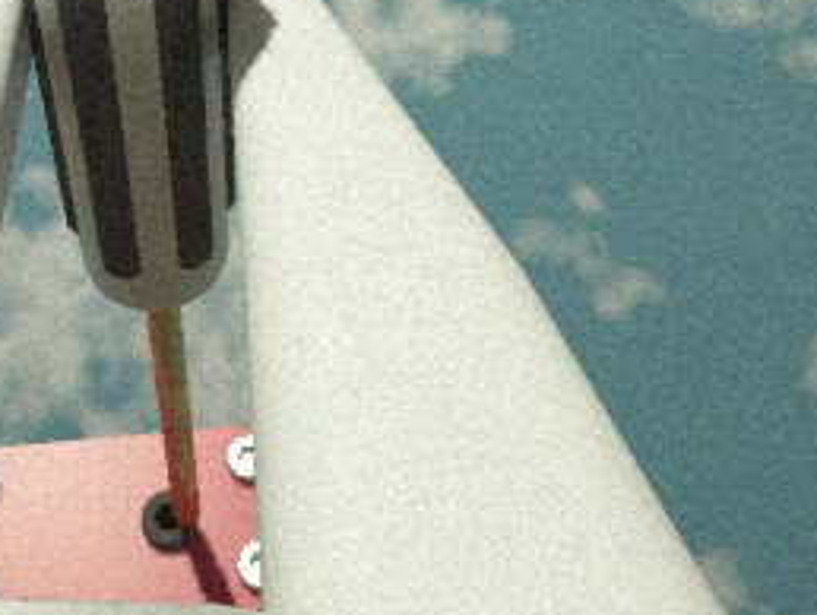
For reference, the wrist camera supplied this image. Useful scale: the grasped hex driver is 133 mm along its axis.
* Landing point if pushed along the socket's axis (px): (187, 520)
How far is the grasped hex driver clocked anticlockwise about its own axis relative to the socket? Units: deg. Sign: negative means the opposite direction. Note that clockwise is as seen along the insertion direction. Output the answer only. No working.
-4
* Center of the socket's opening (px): (168, 516)
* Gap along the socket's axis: 2 mm
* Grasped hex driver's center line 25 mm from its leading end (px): (177, 436)
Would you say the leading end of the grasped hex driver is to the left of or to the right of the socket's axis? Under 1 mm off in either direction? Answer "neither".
Right
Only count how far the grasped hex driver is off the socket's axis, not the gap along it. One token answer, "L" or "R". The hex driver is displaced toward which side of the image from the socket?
R
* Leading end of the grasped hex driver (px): (187, 514)
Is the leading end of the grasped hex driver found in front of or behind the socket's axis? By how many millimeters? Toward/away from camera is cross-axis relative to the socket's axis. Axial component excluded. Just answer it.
1 mm in front
